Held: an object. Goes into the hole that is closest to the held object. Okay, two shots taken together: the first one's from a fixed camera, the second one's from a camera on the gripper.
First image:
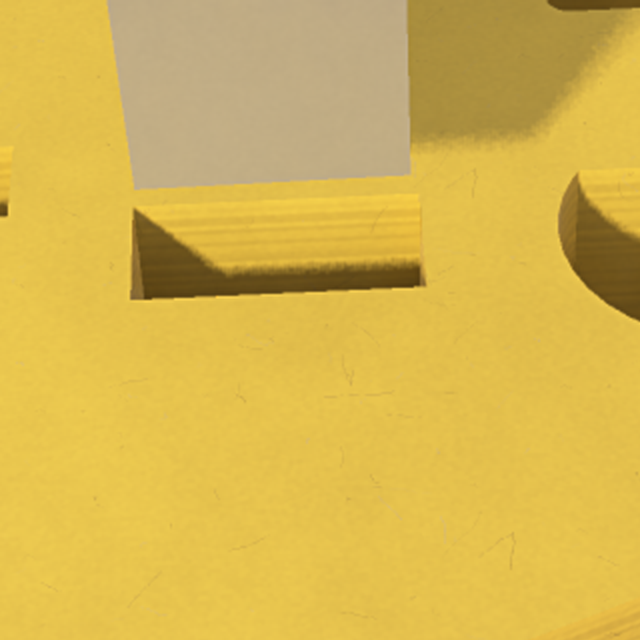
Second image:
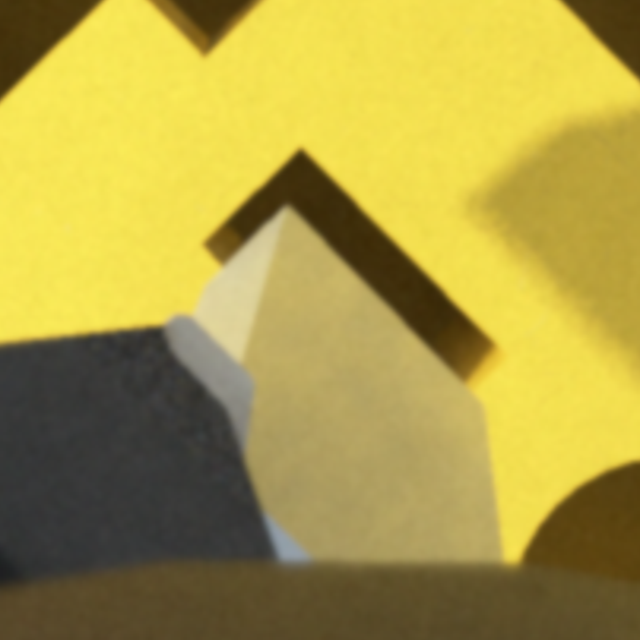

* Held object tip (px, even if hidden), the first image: (272, 151)
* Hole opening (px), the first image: (277, 245)
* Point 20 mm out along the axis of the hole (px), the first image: (267, 91)
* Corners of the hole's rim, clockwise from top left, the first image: (132, 206), (419, 193), (427, 286), (130, 300)
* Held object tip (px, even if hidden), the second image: (345, 341)
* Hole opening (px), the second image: (354, 300)
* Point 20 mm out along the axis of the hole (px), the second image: (364, 332)
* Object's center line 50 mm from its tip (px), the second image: (329, 482)
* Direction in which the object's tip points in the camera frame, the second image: [0.03, -0.01, 1.00]
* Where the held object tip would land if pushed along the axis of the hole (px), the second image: (339, 318)
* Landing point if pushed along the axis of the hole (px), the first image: (279, 261)
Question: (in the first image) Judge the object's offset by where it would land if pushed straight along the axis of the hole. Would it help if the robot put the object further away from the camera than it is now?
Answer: Yes
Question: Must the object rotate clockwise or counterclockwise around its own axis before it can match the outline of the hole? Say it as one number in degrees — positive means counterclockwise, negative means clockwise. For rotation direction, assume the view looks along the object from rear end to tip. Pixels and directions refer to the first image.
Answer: 0
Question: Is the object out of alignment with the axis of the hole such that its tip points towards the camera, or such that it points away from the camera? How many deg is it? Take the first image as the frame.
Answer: Away, 4 degrees
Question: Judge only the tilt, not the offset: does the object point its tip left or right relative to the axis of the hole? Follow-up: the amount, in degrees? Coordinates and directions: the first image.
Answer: Right, 1 degree
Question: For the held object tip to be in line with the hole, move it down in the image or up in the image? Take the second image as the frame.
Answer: Up
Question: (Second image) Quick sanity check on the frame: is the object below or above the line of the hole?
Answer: Below
